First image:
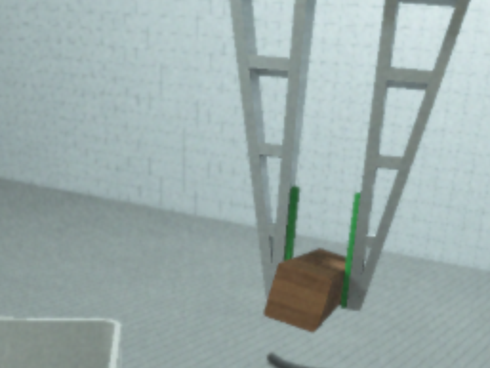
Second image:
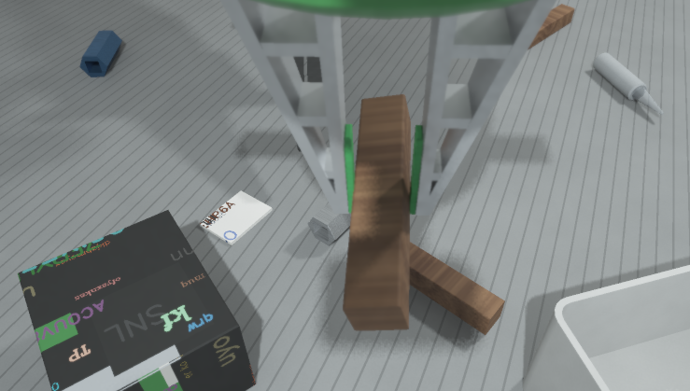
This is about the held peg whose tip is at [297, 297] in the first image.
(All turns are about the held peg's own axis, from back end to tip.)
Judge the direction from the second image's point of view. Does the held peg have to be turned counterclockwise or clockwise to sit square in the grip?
clockwise
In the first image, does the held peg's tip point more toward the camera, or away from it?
toward
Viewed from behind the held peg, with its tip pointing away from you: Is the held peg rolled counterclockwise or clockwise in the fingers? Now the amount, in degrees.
11 degrees counterclockwise
